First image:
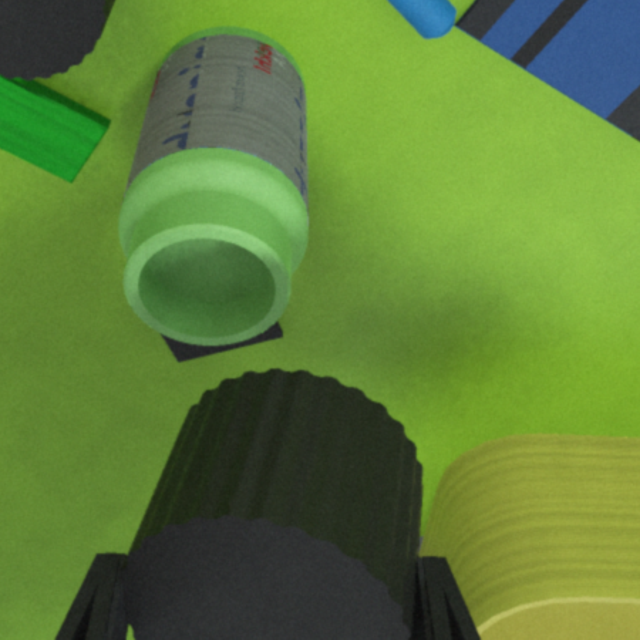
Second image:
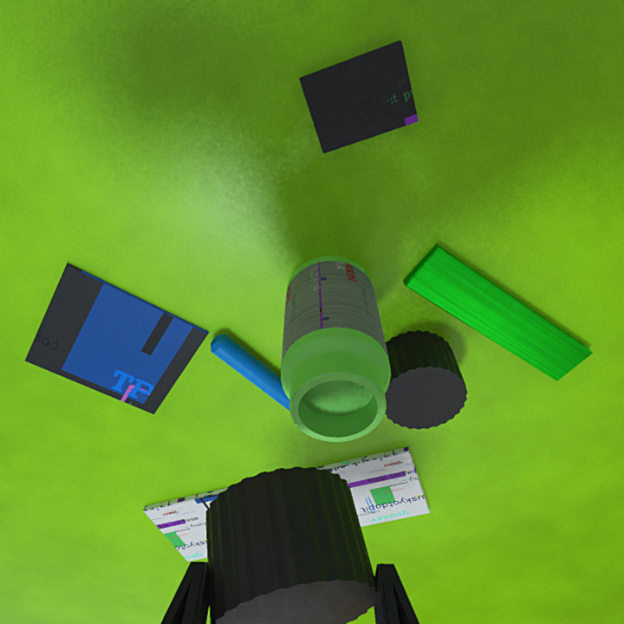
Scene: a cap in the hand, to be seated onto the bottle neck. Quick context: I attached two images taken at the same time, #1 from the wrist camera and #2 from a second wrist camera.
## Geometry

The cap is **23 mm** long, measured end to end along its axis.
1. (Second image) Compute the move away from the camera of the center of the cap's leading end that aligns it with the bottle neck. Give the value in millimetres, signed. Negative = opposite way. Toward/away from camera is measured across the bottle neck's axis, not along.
1

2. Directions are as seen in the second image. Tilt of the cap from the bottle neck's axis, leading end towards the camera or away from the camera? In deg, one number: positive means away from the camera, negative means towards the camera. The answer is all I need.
-9

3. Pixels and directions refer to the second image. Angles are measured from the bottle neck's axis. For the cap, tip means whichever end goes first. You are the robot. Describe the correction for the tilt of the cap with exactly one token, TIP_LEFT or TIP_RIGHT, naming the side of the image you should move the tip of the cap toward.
TIP_RIGHT

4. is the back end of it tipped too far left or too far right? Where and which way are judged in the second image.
right
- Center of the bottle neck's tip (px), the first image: (207, 290)
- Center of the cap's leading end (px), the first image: (298, 466)
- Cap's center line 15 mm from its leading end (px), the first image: (275, 561)
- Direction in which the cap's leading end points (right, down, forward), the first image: [0.18, -0.42, 0.89]
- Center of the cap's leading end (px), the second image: (279, 506)
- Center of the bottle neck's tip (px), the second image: (337, 410)
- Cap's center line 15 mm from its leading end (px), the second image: (290, 573)
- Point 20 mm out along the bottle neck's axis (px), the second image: (341, 466)
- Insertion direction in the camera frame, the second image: [-0.01, -0.56, 0.83]
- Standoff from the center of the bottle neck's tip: 33 mm
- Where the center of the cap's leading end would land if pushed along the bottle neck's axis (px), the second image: (285, 407)
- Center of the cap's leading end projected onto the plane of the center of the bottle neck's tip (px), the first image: (298, 295)
